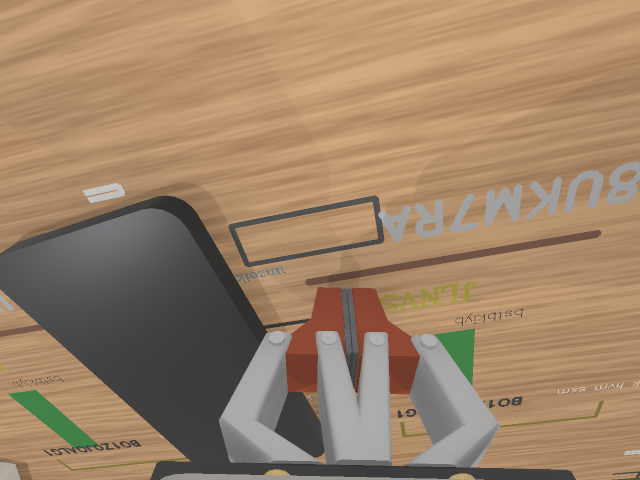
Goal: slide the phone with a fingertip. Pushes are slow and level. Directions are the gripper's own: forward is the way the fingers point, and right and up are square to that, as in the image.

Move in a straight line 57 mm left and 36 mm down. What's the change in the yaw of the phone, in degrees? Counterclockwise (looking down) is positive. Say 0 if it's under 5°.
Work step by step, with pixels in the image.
The push goes from [345, 306] to [211, 364].
In the image, it goes mostly left.
The center of mass is at [197, 373].
The push's line passes through the center of mass.
Pushing left, through the center of mass, slides it with almost no turn.
Answer: 0
